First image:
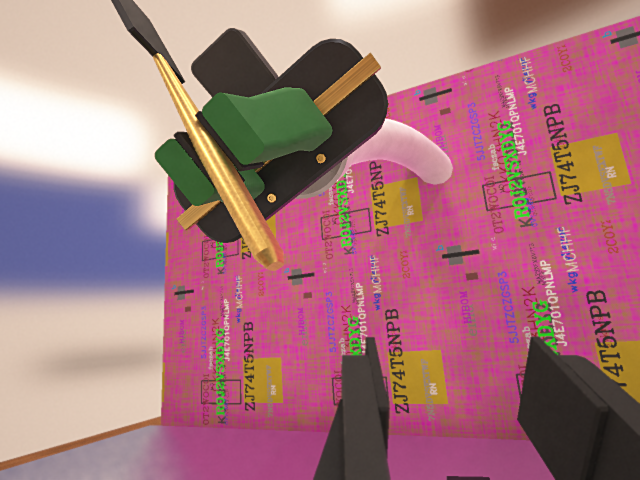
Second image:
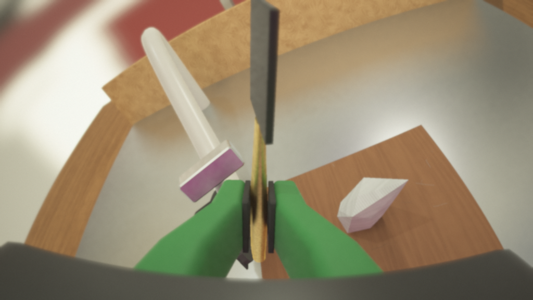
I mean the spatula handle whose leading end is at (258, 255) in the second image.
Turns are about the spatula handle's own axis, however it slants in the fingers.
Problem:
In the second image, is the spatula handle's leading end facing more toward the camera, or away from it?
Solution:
away
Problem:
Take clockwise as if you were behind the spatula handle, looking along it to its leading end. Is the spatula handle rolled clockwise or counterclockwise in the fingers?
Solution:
counterclockwise
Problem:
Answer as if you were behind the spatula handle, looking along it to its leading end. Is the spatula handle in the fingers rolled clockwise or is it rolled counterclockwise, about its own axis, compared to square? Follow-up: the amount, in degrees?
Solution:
counterclockwise, 11 degrees
